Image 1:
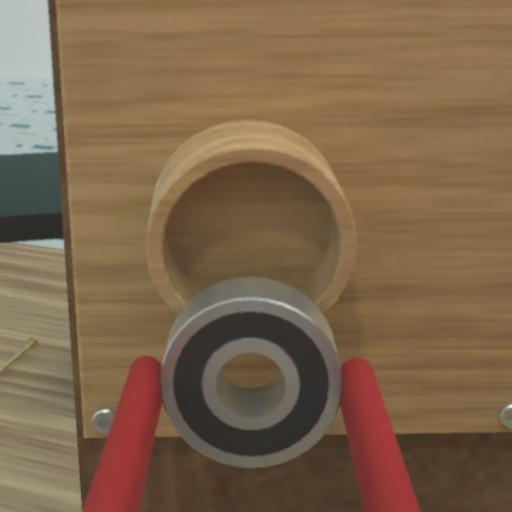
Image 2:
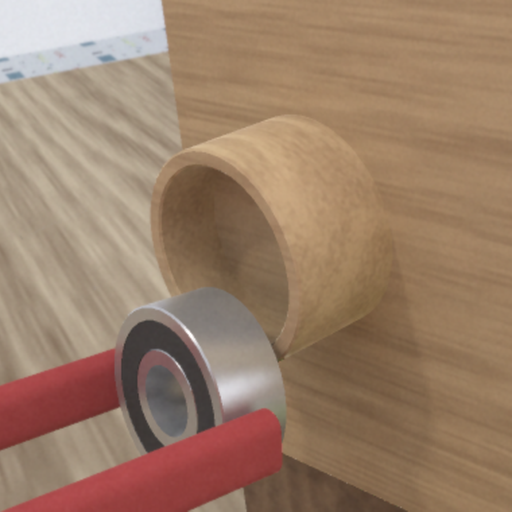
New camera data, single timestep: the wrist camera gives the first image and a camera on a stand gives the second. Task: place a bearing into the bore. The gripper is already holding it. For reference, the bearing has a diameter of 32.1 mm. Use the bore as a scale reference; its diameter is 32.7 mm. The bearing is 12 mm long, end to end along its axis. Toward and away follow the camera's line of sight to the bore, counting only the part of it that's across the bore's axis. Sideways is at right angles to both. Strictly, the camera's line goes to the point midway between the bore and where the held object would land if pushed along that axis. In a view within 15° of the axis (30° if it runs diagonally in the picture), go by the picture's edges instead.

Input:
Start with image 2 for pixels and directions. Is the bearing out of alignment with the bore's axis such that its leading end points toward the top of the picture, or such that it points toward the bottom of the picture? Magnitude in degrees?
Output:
down, 6 degrees

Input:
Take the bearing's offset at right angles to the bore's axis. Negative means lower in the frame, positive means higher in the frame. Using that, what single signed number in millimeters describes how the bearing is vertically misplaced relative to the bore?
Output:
-18.4 mm

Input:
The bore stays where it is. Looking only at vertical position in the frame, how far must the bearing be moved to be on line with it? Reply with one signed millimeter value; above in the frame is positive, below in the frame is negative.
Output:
+18.4 mm

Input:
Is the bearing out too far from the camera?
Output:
Yes
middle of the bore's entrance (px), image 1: [251, 249]
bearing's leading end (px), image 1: [250, 358]
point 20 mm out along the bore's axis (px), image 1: [258, 293]
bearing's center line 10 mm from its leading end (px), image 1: [250, 379]
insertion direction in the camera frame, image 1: [0.00, -0.32, 0.95]
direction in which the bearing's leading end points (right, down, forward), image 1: [0.05, -0.22, 0.97]
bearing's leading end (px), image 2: [226, 378]
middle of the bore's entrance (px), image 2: [220, 260]
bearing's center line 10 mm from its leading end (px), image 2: [178, 396]
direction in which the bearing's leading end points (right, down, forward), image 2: [0.75, -0.16, 0.65]
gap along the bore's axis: 1.9 mm
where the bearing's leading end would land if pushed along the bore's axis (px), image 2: [235, 374]
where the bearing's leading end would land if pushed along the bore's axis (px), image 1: [250, 353]
